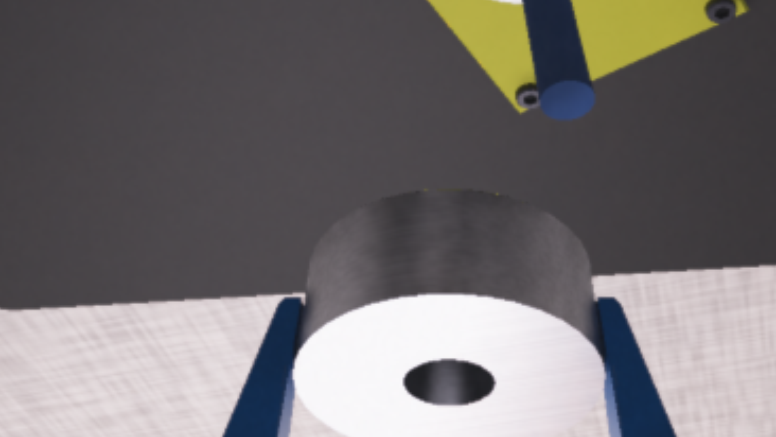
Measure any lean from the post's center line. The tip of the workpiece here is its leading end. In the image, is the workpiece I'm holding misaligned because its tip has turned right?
Yes

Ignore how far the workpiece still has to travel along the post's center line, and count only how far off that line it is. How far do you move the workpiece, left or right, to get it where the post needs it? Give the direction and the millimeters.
19.5 mm right

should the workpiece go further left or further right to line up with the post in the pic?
further right

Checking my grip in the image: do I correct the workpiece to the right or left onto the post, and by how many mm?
Right, 19.5 mm

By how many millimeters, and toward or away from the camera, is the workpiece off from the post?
7.1 mm away from the camera.

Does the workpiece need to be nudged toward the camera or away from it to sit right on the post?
Toward it
